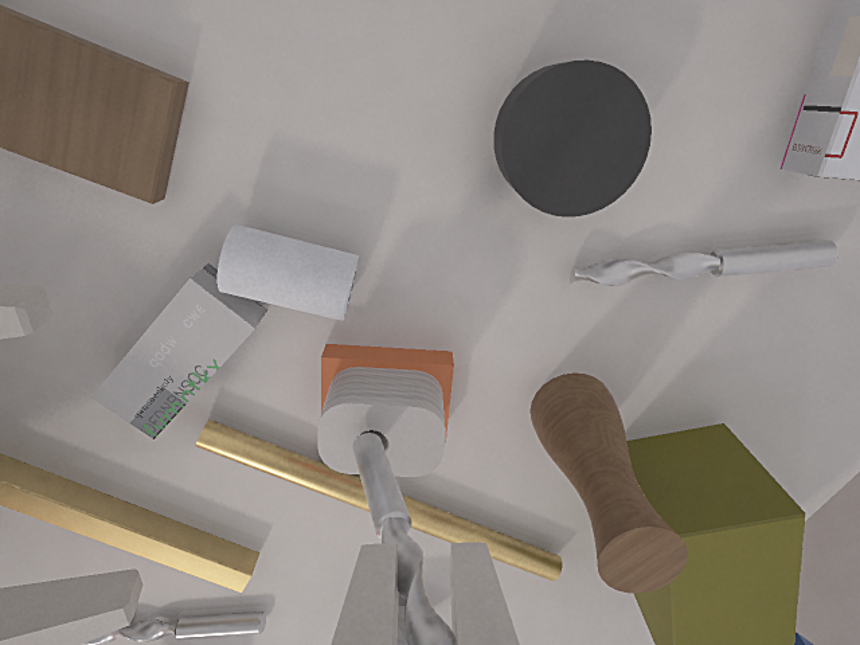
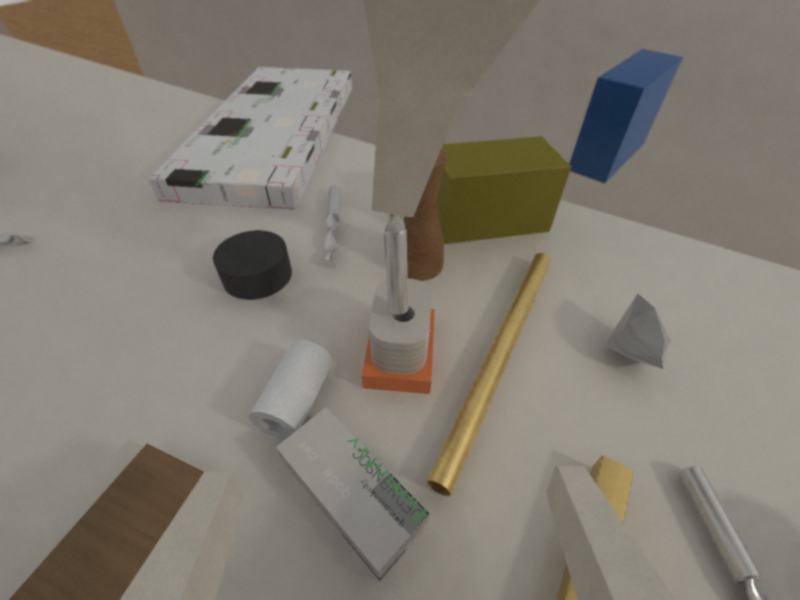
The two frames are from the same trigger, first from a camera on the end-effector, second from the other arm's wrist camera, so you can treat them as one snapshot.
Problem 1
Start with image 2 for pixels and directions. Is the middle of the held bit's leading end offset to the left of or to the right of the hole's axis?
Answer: left

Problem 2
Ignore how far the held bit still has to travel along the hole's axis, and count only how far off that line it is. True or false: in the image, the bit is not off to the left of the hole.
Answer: False

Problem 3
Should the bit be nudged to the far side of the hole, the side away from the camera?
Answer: Yes

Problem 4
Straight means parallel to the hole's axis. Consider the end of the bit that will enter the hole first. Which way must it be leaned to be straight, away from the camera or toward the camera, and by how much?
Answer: Away from the camera, 15.5°

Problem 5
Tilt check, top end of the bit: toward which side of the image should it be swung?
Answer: Right

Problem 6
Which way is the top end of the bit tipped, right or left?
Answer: It's tipped left.
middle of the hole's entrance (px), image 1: (372, 444)
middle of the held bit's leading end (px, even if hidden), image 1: (366, 444)
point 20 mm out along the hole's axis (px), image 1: (364, 498)
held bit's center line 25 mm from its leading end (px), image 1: (387, 508)
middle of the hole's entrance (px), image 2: (403, 313)
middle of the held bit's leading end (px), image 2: (398, 310)
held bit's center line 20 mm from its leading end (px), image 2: (396, 260)
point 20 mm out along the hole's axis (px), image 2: (404, 273)
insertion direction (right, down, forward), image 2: [-0.01, 0.69, 0.72]
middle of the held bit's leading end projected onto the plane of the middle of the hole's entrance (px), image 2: (398, 315)
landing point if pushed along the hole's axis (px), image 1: (367, 438)

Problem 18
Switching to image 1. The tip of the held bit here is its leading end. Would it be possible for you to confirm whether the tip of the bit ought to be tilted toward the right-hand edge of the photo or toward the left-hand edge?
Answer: It ought to be tilted toward the right-hand edge.

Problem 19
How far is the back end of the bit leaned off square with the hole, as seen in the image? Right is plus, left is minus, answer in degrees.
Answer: 14.8°
